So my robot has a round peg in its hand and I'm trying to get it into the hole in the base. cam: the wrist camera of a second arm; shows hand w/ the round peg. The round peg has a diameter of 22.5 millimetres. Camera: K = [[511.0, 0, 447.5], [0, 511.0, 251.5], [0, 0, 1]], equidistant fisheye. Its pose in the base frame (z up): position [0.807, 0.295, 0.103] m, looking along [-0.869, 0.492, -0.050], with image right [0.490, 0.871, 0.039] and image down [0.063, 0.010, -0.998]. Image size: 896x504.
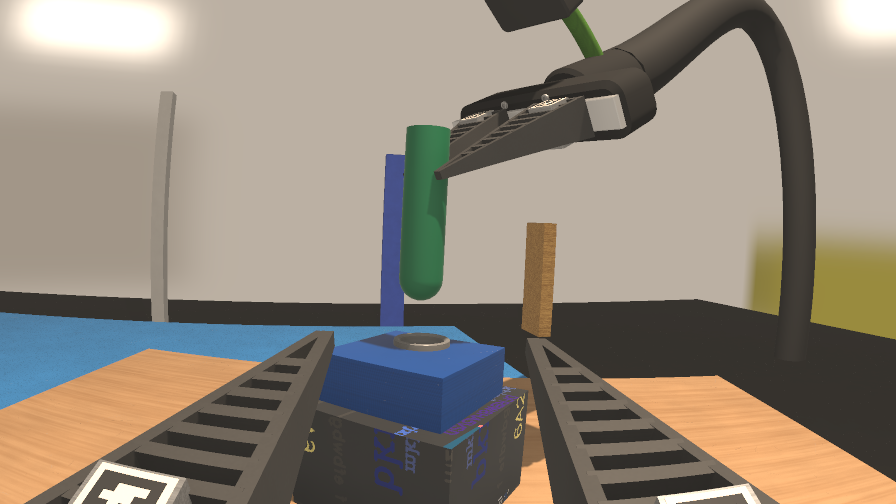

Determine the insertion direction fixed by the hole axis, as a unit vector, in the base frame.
[0.00, 0.00, -1.00]
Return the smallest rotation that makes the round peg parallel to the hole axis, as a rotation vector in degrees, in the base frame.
[0, -1, 0]
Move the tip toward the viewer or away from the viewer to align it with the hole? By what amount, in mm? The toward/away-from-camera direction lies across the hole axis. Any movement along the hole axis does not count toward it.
Hard to tell from this view: somewhere between 6.0 mm away and 16.0 mm away. I'd look again from closer, or from another side.
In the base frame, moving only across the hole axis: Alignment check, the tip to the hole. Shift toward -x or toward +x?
-x
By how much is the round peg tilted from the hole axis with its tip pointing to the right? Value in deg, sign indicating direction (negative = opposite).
-1
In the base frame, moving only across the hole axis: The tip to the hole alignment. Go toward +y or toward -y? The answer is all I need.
+y
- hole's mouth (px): (421, 338)
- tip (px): (420, 299)
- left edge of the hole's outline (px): (399, 337)
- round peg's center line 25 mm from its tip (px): (422, 251)
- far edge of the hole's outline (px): (422, 333)
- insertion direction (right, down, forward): [-0.04, 1.00, 0.05]
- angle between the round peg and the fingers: 62°
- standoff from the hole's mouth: 22.4 mm
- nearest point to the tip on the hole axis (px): (423, 297)
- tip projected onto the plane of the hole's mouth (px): (418, 342)
